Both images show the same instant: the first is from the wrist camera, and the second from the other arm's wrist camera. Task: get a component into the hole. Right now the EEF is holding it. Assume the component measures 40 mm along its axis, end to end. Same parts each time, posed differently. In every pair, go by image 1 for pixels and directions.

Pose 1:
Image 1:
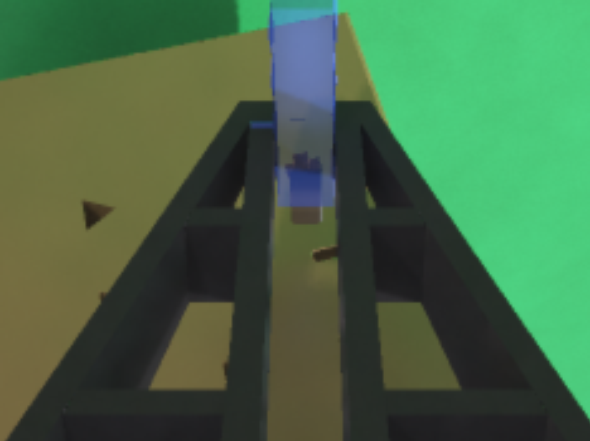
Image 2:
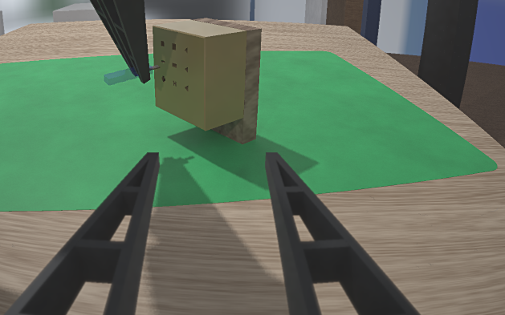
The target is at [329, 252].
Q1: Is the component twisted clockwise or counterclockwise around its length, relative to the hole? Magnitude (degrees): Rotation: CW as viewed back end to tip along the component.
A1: Clockwise, 14.4°

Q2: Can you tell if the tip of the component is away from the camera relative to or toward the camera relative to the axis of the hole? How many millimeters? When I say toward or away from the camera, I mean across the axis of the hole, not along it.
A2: Away, 1 mm

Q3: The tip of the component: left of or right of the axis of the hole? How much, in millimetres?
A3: Left, 3 mm

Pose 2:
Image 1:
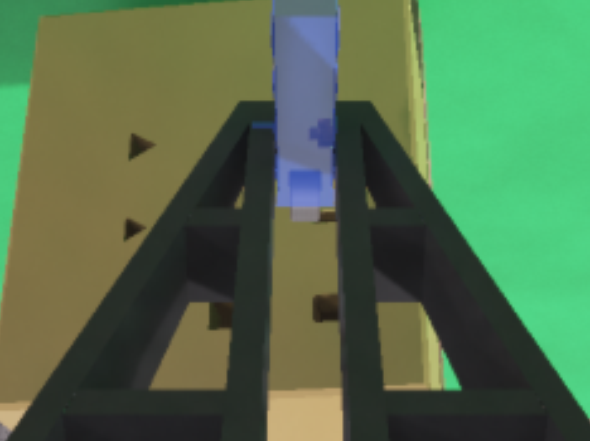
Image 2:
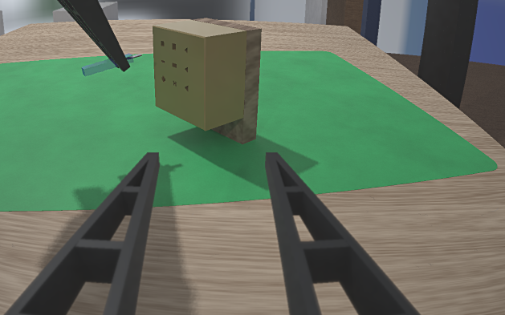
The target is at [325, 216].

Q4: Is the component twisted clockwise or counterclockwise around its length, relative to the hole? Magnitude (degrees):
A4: Counterclockwise, 0.4°

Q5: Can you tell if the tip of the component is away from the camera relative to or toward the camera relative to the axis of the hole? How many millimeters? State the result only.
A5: Toward, 7 mm

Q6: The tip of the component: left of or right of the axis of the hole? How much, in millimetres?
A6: Left, 3 mm

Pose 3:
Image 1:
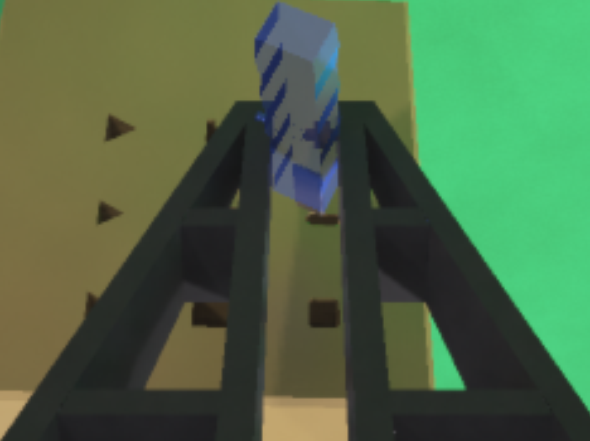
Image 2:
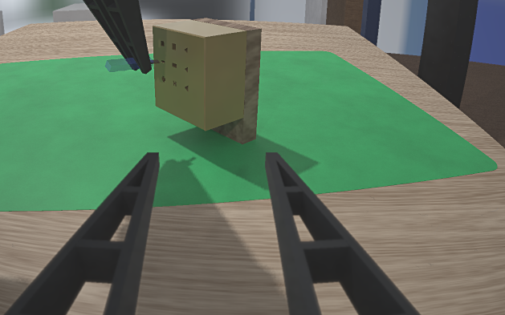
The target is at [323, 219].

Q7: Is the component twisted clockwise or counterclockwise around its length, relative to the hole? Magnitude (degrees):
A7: Clockwise, 26.4°

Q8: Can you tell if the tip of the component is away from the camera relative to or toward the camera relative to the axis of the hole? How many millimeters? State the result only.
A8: Toward, 2 mm

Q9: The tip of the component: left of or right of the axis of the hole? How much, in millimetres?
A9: Left, 2 mm
